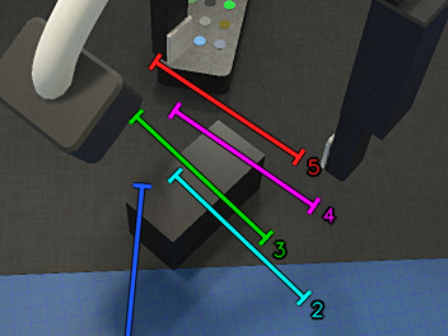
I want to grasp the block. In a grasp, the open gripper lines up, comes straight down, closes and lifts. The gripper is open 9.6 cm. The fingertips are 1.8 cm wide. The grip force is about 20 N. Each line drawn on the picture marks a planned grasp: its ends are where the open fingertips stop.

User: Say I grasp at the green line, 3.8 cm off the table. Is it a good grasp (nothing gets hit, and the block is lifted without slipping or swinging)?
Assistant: No.
